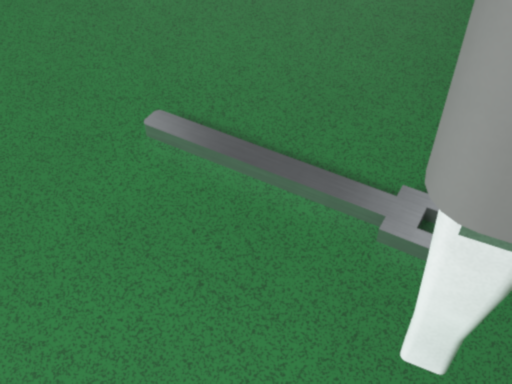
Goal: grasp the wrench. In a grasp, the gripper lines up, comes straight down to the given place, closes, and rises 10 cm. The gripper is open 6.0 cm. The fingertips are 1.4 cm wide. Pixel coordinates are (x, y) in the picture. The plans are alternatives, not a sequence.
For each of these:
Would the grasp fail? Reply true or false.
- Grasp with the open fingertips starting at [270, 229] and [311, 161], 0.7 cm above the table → false
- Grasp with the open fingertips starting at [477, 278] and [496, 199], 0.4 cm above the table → true
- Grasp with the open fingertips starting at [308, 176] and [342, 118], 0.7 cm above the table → true
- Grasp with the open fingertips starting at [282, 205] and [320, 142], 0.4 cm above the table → false
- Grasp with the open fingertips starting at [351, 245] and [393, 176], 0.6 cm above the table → false
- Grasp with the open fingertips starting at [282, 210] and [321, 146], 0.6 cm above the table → false
